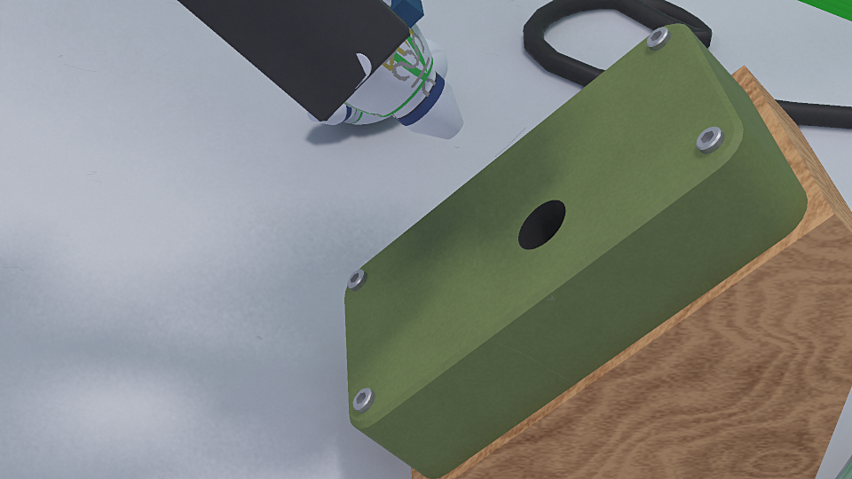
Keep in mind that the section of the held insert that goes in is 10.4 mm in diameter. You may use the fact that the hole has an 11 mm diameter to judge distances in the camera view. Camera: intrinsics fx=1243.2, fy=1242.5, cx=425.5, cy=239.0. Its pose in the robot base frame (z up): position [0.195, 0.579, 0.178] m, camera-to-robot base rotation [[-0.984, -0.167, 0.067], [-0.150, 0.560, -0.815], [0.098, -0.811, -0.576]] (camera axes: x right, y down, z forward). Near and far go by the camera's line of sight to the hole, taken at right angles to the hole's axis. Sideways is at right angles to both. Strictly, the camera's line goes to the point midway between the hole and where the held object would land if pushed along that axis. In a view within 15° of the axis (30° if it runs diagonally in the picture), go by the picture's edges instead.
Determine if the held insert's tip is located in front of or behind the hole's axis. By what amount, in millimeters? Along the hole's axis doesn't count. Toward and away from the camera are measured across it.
Behind, 2 mm
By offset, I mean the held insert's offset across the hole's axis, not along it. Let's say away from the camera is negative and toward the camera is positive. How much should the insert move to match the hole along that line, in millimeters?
+2 mm
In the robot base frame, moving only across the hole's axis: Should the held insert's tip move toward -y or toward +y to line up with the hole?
+y
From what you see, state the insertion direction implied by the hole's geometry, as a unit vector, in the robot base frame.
[-0.73, -0.17, -0.66]
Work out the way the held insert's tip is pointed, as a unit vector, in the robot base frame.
[-0.76, -0.12, -0.64]
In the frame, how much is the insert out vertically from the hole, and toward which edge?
2 mm, toward the top edge
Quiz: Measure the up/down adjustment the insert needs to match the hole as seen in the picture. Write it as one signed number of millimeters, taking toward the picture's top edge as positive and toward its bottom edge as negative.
-2 mm
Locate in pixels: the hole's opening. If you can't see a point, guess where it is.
[541, 224]
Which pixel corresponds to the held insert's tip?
[454, 129]
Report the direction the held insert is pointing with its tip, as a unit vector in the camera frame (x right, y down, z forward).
[0.70, 0.58, 0.42]
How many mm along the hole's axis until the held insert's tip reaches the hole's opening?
25 mm
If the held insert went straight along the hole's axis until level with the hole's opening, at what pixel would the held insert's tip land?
[544, 211]
